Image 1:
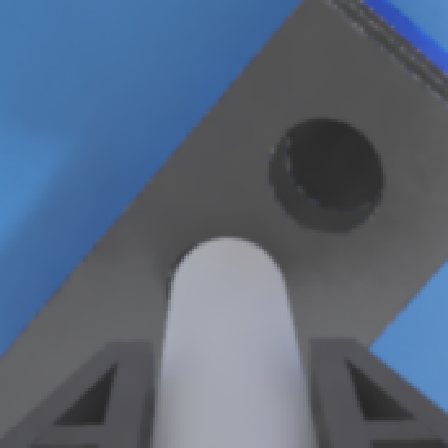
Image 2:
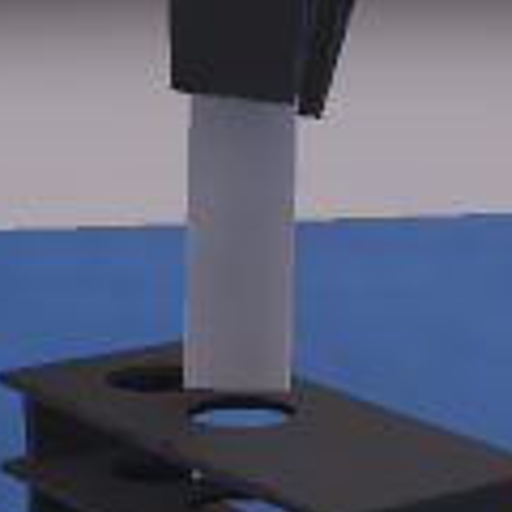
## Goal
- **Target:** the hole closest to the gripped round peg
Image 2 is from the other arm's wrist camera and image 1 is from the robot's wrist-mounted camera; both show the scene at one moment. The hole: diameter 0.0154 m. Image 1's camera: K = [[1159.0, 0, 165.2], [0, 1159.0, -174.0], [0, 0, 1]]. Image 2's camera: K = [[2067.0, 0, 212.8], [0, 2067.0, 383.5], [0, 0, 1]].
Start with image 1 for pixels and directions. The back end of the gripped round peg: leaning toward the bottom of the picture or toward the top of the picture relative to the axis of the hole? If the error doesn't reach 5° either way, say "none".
none

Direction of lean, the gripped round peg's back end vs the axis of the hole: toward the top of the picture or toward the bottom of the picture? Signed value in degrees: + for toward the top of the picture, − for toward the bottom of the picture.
1

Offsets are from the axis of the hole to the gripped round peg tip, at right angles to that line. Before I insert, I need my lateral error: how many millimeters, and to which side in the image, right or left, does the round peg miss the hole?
1.8 mm, right

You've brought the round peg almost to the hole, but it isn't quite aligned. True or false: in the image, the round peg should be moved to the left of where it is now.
True

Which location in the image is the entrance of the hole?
[220, 298]

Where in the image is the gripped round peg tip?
[228, 297]

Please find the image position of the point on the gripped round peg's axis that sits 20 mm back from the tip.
[230, 348]

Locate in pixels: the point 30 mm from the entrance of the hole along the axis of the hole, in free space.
[160, 382]

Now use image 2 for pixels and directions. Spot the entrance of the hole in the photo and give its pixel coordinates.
[240, 411]

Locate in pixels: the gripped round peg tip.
[236, 387]

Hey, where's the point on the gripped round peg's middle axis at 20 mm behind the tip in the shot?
[240, 245]

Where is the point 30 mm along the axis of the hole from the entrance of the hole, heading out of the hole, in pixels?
[239, 200]

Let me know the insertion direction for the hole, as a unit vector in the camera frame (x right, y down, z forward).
[0.01, 0.96, 0.26]

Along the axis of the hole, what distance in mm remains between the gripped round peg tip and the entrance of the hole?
2.9 mm

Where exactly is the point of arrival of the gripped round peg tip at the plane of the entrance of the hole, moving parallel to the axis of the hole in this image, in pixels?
[236, 407]

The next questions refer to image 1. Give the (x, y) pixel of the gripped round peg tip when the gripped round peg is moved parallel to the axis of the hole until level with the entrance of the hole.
[233, 291]

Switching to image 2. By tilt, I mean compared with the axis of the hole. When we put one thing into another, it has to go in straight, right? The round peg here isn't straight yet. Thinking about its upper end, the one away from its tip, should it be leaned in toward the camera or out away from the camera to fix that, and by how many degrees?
In toward the camera, 13 degrees.
